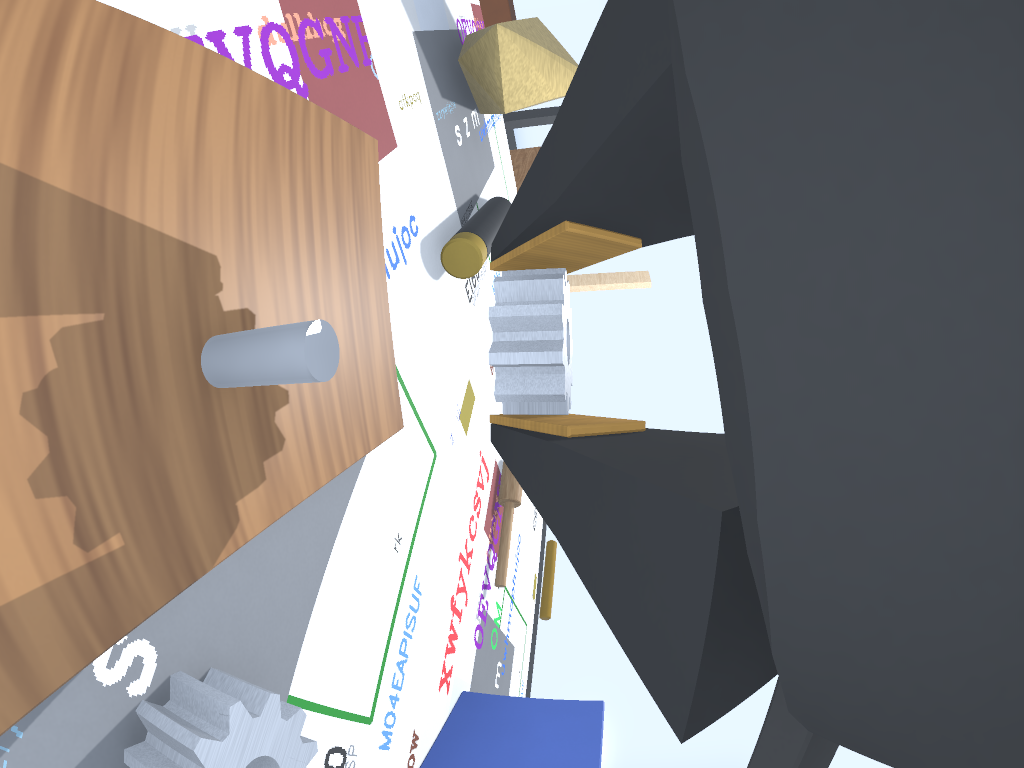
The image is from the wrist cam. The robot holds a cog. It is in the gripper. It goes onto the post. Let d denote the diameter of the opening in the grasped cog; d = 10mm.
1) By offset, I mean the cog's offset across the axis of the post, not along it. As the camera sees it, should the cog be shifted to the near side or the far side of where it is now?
the near side

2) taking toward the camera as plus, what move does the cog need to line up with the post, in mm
+45.6 mm

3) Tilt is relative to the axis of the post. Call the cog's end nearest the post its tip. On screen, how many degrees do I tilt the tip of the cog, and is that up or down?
2.1°, down

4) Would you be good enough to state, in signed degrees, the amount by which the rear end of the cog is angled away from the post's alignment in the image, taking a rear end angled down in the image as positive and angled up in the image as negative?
+2.1°
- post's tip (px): (322, 350)
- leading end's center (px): (505, 343)
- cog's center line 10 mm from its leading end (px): (552, 341)
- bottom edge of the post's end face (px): (325, 381)
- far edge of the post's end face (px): (339, 349)
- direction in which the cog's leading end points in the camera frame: [-0.98, 0.01, 0.20]
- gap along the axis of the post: 14.3 mm
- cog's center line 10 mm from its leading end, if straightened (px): (552, 340)
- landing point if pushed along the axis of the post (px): (442, 347)
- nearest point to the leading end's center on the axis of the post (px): (423, 341)
